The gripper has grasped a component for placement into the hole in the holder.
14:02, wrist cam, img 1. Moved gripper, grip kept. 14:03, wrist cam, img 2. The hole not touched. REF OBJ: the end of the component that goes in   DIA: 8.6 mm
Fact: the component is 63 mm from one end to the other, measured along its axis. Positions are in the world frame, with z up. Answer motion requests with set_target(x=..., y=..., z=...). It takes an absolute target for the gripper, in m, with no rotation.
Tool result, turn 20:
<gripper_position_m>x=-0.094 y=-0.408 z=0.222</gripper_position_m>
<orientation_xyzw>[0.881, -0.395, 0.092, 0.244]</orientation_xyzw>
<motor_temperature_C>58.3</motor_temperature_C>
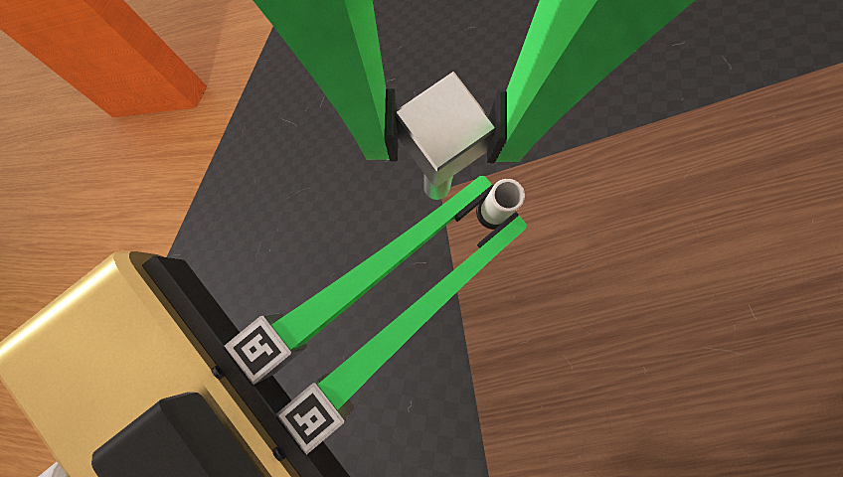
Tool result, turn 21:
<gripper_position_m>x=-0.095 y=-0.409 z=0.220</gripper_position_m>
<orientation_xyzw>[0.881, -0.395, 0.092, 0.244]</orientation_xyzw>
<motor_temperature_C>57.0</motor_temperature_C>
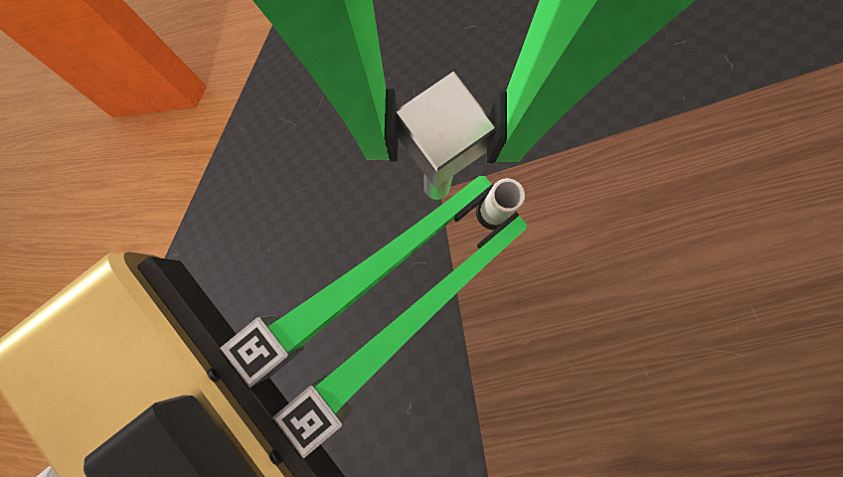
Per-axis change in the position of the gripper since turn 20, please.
x=-0.001 y=-0.001 z=-0.002
